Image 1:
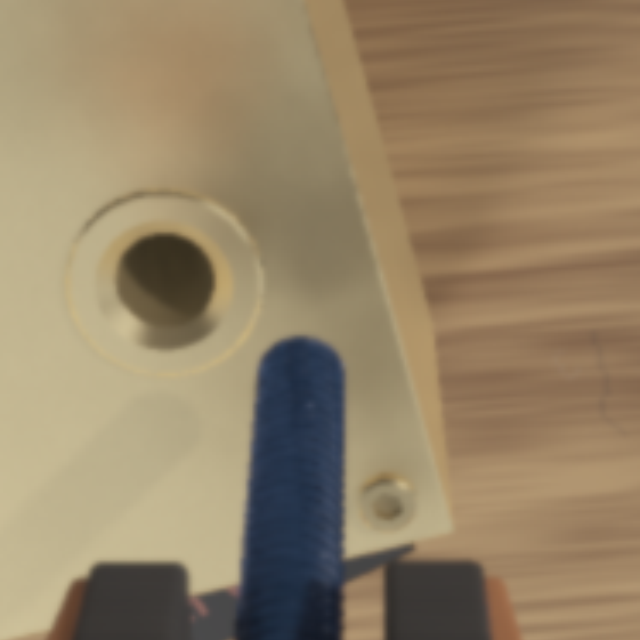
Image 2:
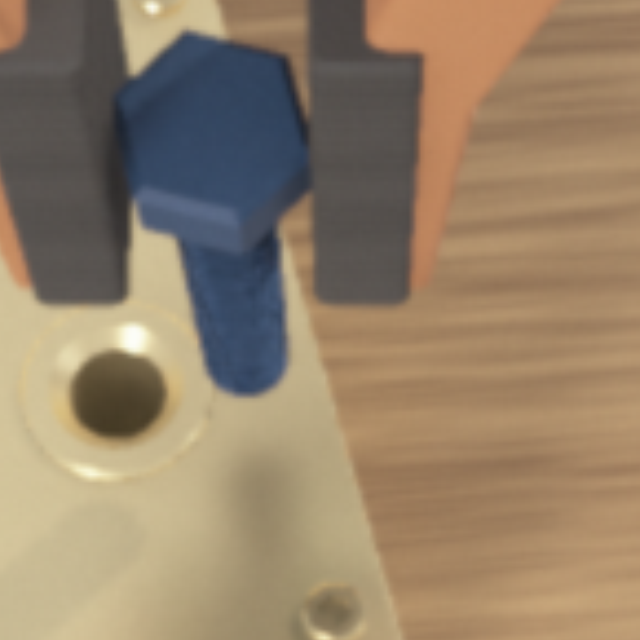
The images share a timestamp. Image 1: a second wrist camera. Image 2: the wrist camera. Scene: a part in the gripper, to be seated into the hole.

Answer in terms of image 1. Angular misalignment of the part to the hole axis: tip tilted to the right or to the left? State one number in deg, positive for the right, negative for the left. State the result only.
-1.6

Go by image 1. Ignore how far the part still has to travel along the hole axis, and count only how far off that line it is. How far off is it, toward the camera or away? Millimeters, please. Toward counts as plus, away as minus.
-0.7 mm

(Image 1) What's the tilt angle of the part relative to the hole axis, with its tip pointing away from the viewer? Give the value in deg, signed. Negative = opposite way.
-8.4
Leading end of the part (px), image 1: (301, 372)
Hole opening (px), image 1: (163, 286)
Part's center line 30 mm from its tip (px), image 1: (291, 578)
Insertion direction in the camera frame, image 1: [0.00, -0.53, 0.85]
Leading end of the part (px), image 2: (246, 357)
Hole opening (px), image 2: (116, 386)
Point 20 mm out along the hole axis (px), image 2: (94, 295)
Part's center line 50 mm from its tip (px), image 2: (216, 157)
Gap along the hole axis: 13.8 mm
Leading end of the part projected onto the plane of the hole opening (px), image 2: (252, 417)
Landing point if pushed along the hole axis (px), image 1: (304, 316)

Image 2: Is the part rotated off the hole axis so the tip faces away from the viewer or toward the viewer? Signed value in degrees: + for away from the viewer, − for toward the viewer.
+8.4

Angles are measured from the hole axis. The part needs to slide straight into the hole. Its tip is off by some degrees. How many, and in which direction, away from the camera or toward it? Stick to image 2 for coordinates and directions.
8.4 degrees, away from the camera.

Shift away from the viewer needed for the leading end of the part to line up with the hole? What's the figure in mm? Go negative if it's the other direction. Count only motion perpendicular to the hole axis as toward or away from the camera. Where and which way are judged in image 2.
+5.4
